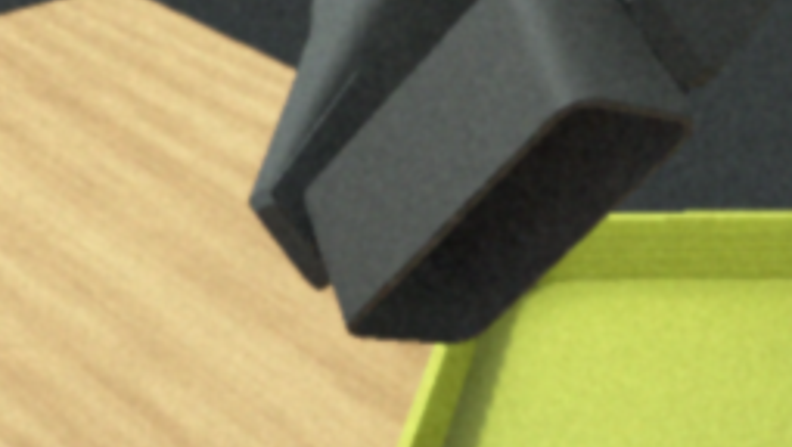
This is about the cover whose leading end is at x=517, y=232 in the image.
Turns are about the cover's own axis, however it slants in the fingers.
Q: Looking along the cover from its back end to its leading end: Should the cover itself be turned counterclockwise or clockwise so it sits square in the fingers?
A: Counterclockwise
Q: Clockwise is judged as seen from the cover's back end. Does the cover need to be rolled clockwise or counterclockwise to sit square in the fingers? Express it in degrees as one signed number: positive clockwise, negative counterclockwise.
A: -17
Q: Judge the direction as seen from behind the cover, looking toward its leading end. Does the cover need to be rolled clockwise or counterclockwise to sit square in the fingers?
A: Counterclockwise
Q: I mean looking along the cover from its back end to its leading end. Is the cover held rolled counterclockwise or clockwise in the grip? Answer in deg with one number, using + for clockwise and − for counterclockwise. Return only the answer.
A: +17
